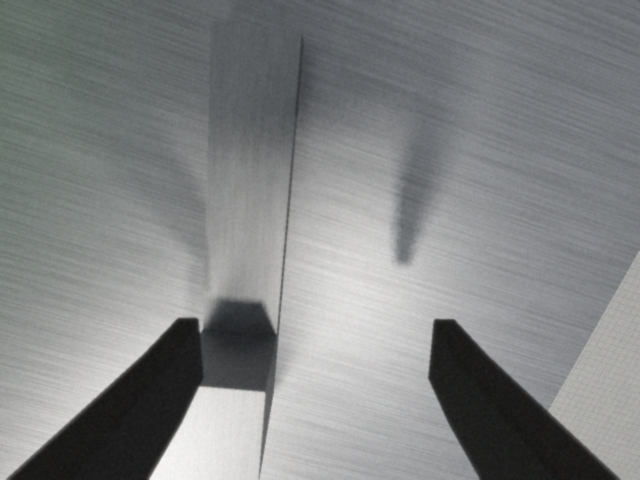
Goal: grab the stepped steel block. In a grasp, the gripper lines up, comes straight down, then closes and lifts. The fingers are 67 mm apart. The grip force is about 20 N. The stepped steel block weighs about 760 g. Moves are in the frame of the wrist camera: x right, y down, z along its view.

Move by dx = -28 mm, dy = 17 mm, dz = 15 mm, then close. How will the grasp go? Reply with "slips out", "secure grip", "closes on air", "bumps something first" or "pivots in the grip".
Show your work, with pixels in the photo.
Open fingertips: [131, 387] and [334, 388]
Their height above the table: 38 mm
Way in: clear.
The fingers overlap it by 12 mm from their tips.
Width at the pads: 28 mm
Once gripped, the pads press on it head-on.
Weight: about 760 g
Center of mass: [241, 299], 21 mm horizontally from the middle of where it's gripped
The pads can hold that.
Answer: secure grip

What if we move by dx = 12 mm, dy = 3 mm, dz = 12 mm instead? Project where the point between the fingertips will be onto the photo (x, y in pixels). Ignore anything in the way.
[352, 348]

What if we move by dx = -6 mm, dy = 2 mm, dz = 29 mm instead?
[299, 333]

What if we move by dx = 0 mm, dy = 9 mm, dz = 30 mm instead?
[316, 350]

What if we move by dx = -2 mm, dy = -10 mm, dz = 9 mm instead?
[310, 309]

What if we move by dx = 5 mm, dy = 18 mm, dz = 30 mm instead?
[329, 375]

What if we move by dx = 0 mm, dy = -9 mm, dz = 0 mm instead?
[316, 319]

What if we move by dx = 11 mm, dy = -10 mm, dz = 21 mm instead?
[348, 304]
